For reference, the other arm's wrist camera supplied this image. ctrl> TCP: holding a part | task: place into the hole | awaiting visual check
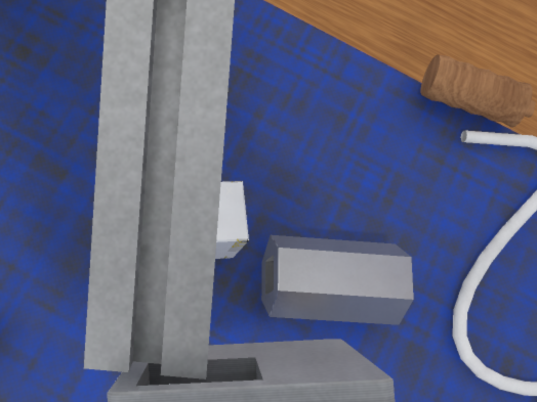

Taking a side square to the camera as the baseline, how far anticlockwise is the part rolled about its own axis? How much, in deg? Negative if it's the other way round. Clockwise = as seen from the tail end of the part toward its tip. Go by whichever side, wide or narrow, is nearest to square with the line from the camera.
-4
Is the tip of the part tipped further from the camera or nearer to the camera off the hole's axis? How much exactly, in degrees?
Further, 8 degrees
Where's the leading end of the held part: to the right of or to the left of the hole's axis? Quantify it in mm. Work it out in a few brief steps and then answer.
Tip at (150, 354), hole at (200, 370)
Gap along the axis ≈ 2.9 mm
Pushed straight in, it lands at (151, 371)
Its miss has a component of 49.0 px to the left
Scale that way ≈ 5.69 px/mm
Offset = 49.0 / 5.69 = 8.6 mm
Final answer: Left, 8.6 mm
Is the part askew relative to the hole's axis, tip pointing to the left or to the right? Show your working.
Tip at (150, 354)
50 mm back along its center line: (170, 71)
If it were straight, that would be at (135, 78)
The difference has a component of 35.7 px to the right
At about 5.64 px/mm, that's 35.7 / 5.64 = 6.3 mm
Its tail end leans asin(6.3 / 50) = 7° that way, so its tip points to the left
Final answer: Left
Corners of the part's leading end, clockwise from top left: (104, 334), (207, 343), (206, 379), (83, 368)
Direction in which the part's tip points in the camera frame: [-0.07, 0.99, 0.07]
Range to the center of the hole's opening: 12.0 cm
